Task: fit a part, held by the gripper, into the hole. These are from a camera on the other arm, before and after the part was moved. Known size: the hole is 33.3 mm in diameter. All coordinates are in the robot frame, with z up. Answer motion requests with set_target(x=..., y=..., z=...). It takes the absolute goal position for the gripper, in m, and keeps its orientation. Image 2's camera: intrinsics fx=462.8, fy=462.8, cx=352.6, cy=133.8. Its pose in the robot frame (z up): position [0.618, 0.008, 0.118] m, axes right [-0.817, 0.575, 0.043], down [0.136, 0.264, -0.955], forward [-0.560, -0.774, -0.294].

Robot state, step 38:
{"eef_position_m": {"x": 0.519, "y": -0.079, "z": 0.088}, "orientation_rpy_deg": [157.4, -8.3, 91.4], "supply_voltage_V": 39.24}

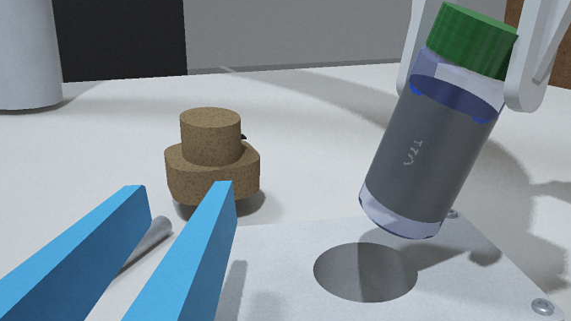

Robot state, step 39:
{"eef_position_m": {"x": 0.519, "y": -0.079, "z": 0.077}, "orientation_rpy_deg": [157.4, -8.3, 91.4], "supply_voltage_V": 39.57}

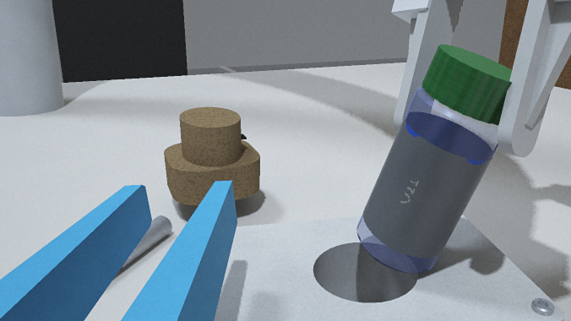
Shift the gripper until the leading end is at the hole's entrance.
set_target(x=0.531, y=-0.079, z=0.072)
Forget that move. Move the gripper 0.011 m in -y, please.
set_target(x=0.519, y=-0.090, z=0.077)
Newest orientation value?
[157.4, -8.3, 91.4]
